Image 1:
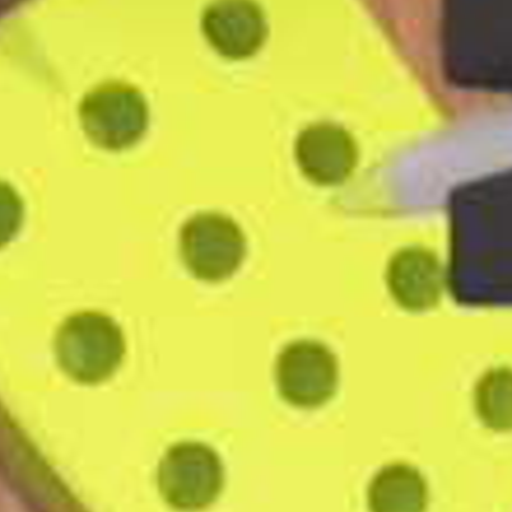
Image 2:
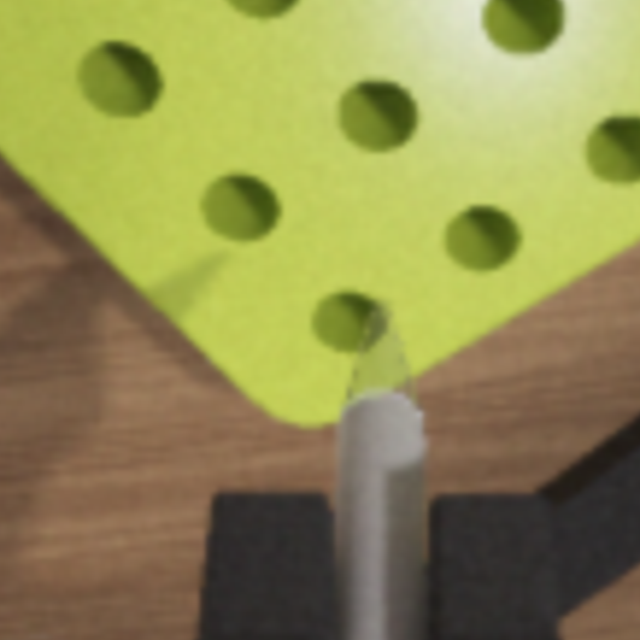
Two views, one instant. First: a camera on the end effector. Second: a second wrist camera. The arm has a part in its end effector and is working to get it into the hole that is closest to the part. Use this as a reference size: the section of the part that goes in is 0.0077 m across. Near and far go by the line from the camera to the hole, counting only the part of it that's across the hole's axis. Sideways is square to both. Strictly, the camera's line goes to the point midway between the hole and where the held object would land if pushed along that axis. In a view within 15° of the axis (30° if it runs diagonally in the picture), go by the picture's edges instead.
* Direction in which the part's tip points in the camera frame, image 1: [-0.46, 0.00, 0.89]
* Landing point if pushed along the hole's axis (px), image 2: [382, 118]
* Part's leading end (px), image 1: [331, 207]
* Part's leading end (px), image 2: [381, 303]
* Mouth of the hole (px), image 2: [377, 116]
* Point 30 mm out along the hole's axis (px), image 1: [310, 211]
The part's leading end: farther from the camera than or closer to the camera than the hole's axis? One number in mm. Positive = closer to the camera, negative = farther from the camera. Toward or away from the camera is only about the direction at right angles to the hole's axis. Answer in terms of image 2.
-0.3
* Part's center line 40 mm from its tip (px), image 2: [380, 577]
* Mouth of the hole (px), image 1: [211, 246]
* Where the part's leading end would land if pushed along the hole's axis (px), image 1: [209, 250]
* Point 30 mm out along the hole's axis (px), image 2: [376, 265]
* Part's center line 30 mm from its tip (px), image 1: [476, 159]
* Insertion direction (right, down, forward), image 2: [-0.06, -0.70, 0.72]
